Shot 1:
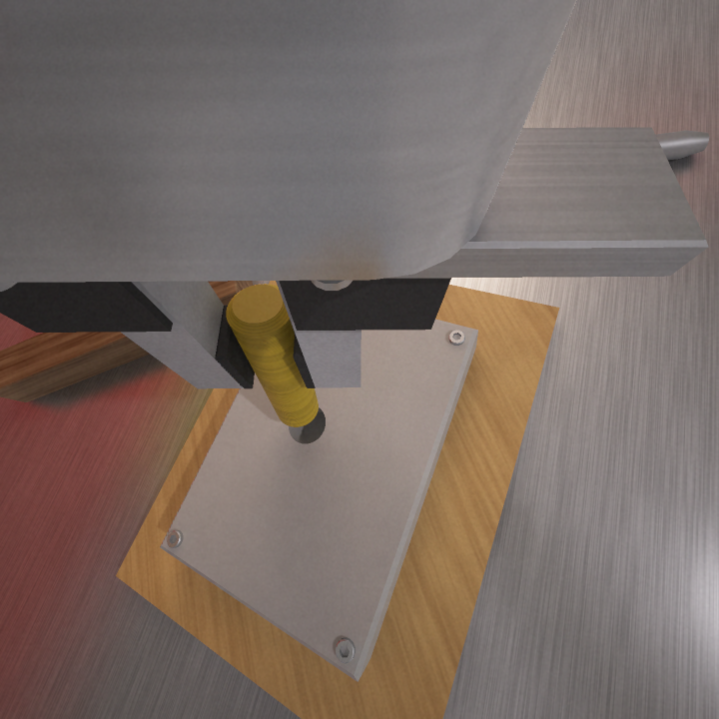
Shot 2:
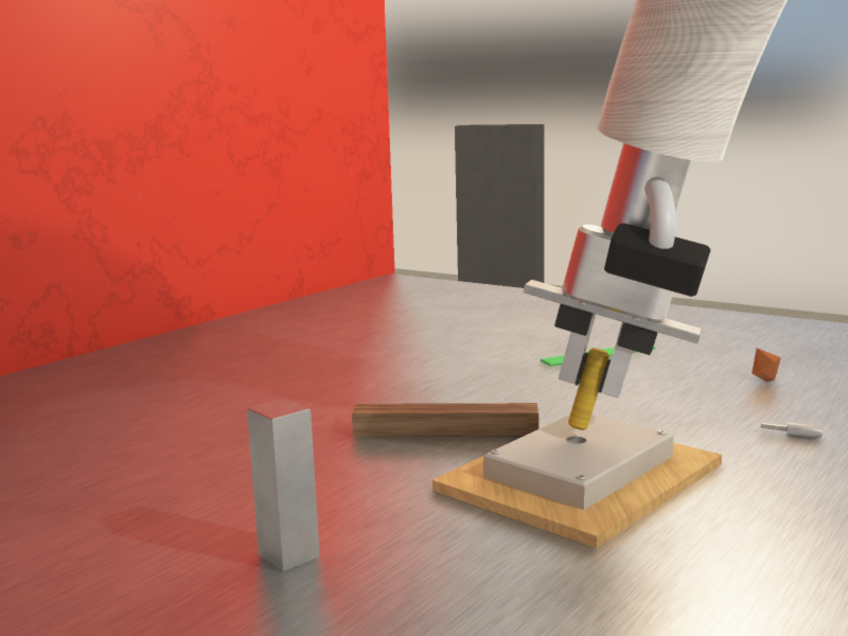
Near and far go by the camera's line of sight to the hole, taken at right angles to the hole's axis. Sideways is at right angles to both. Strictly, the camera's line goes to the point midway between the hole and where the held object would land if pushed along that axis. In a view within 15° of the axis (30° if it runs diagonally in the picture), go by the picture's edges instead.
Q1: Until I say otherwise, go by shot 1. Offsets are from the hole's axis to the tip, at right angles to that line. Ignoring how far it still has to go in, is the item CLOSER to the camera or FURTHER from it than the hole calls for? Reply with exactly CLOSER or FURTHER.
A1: FURTHER
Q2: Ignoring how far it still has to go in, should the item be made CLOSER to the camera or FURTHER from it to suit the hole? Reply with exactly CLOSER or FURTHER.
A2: CLOSER
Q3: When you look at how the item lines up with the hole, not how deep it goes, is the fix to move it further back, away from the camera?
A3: No
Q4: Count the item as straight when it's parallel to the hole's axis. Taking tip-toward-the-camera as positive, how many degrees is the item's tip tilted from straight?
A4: -8 degrees
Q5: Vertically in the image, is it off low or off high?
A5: High
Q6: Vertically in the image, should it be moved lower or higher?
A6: Lower
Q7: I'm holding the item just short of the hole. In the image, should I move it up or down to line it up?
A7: down
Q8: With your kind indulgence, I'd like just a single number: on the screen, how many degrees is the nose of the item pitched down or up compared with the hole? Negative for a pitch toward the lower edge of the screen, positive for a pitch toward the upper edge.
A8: -15°
